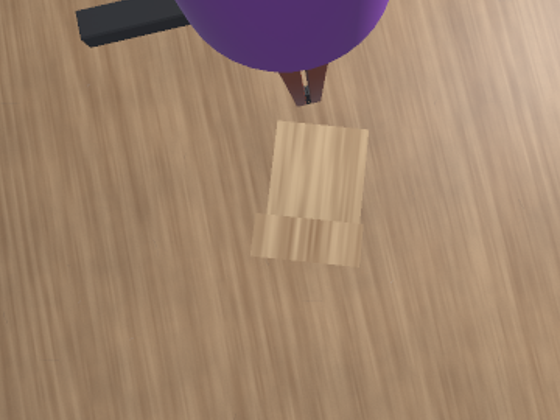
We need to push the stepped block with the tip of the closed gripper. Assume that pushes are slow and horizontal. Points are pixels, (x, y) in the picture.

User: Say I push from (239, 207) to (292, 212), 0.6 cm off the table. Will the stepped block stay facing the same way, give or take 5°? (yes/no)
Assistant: yes
